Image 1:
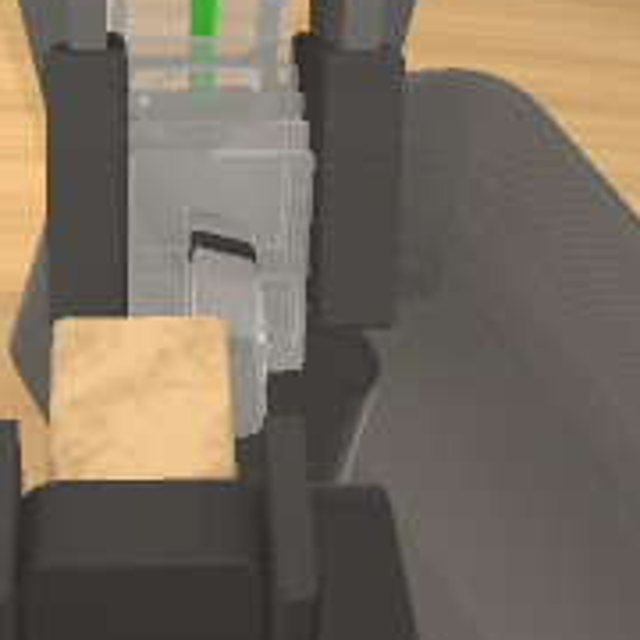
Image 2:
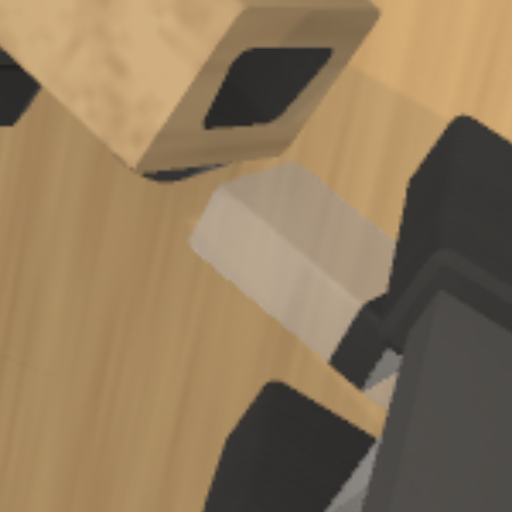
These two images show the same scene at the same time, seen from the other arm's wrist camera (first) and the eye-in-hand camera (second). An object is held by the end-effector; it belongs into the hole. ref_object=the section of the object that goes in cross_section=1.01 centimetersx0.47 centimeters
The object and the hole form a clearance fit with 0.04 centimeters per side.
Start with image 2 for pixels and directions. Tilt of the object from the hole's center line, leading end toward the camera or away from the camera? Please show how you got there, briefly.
If it were straight, the object would be seen about 70° from end-on
It's seen about 74° from end-on
Its tail end leans 74 - 70 = 4° away from the camera, so its leading end points toward the camera
=> toward

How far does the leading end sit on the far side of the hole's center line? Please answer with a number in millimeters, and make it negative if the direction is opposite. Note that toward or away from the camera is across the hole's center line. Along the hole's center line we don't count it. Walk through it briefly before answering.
Image 2: leading end at x=238, y=203, hole at x=264, y=87
Image 1: leading end at x=231, y=388, hole at x=140, y=415
Let g be the gap along the axis, d the offset away from image 2's camera, and s the offset downward in image 2
s ≈ 5.8 mm
In image 2 it looks 3.3 mm out along the axis: 0.93 g + 0.37 d - 0.01 s = 3.3
In image 1 it looks 1.7 mm out along the axis: 0.65 g - 0.71 d + 0.29 s = 1.7
Solving: g = 2.7 mm, d = 2.4 mm
=> +2.4

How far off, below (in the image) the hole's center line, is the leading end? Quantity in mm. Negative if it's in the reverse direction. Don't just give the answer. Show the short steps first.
Leading end at x=238, y=203, hole at x=264, y=87
Gap along the axis ≈ 2.7 mm
Pushed straight in, it lands at x=205, y=173
Its miss has a component of 103.2 px down in the image
Scale that way ≈ 17.89 px/mm
Offset = 103.2 / 17.89 = 5.8 mm
=> +5.8
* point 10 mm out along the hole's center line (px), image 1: x=139, y=324
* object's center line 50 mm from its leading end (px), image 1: x=197, y=67
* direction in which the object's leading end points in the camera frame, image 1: [0.01, 0.60, -0.80]
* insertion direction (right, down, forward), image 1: [0.00, 0.66, -0.75]
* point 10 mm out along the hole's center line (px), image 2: x=392, y=202
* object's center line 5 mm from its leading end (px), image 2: x=304, y=258
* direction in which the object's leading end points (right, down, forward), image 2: [-0.77, -0.61, 0.18]
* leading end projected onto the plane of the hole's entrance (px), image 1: x=233, y=413

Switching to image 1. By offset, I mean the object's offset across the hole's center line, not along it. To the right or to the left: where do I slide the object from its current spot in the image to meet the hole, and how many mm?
To the left, 6.2 mm

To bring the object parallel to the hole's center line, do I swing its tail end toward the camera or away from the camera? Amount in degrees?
toward, 5°

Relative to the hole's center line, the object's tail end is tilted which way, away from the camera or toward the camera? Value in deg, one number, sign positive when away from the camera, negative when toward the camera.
+5
